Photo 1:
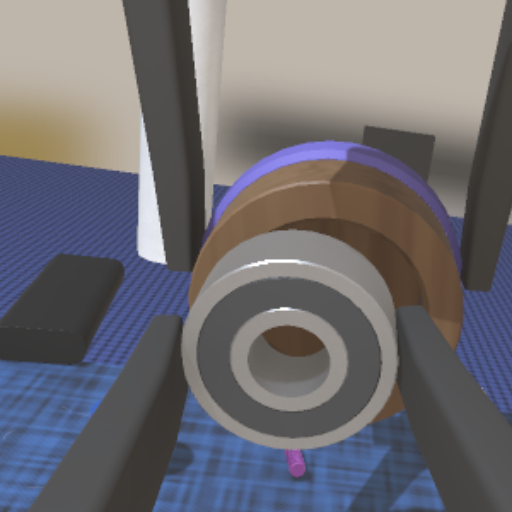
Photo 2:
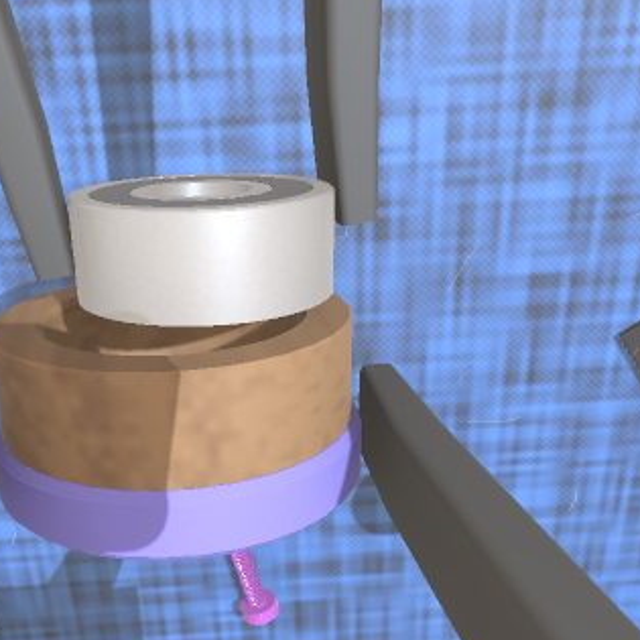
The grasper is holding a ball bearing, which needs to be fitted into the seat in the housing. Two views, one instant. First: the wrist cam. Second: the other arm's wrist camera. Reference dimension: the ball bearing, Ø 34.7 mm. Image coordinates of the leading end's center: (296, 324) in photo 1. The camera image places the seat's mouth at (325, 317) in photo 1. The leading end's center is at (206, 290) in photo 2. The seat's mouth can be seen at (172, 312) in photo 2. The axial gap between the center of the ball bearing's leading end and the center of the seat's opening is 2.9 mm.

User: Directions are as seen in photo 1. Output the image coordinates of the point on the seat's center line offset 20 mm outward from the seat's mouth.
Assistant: (318, 374)

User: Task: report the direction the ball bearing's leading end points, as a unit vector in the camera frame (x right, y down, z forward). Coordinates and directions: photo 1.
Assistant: [0.03, -0.47, 0.88]

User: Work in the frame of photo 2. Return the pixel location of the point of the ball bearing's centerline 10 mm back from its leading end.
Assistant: (203, 216)

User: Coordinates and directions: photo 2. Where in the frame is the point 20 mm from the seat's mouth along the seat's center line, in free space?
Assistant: (162, 162)

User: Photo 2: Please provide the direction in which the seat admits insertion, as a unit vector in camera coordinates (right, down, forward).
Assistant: [0.03, 0.93, 0.37]

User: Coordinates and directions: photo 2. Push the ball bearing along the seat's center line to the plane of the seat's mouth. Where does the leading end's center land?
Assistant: (207, 310)

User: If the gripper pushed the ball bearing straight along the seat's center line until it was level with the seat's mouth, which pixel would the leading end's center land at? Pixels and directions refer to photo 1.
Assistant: (298, 316)

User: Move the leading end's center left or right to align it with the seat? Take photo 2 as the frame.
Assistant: left

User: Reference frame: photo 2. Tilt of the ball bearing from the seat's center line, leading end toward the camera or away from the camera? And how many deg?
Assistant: 0.0 degrees

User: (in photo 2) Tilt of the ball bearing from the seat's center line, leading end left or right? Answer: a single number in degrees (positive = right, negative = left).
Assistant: 0.0

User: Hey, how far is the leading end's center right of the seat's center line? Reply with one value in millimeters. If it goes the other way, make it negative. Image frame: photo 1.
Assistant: -4.8

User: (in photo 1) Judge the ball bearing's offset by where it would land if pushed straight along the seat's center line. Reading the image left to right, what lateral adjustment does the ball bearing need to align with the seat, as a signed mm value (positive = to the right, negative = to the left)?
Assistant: +4.8 mm
